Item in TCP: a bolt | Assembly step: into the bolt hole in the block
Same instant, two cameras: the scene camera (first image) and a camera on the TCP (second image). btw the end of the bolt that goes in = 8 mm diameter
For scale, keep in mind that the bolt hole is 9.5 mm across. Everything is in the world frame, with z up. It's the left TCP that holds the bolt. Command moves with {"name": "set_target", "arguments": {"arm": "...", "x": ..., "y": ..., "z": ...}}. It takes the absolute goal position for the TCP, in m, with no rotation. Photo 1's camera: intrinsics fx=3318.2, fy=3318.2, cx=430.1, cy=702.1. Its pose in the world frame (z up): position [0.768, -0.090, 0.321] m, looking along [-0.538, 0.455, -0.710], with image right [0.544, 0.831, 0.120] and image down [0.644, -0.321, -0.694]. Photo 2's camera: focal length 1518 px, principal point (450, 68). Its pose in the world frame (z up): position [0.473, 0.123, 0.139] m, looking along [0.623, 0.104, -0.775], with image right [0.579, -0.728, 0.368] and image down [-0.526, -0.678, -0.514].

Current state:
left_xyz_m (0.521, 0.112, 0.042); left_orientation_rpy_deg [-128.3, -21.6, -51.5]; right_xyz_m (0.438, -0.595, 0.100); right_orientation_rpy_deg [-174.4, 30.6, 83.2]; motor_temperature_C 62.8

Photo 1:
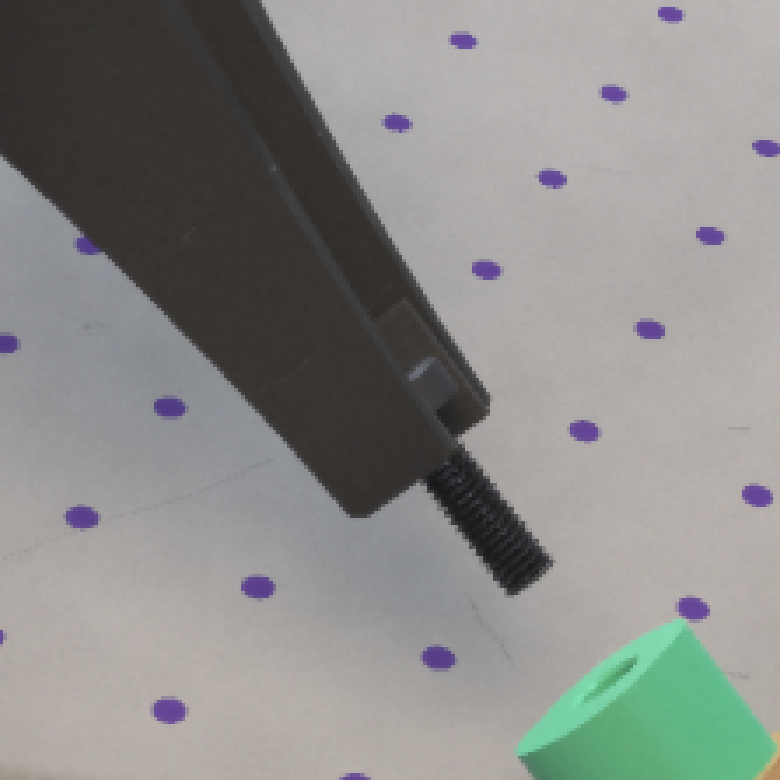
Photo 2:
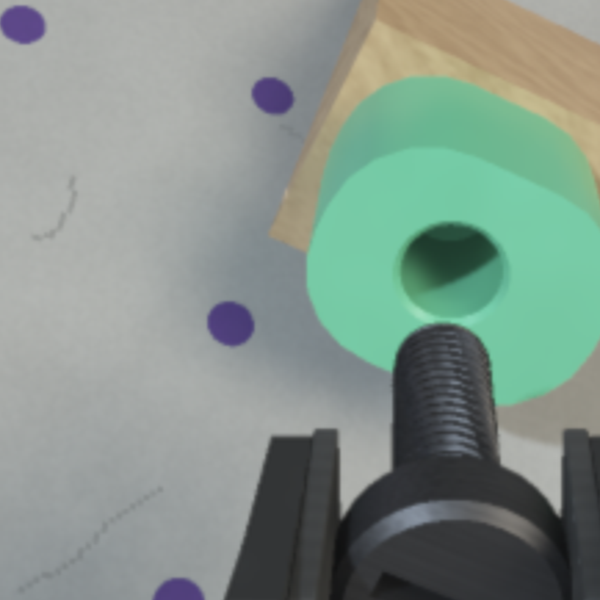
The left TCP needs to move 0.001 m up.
{"name": "set_target", "arguments": {"arm": "left", "x": 0.521, "y": 0.112, "z": 0.043}}
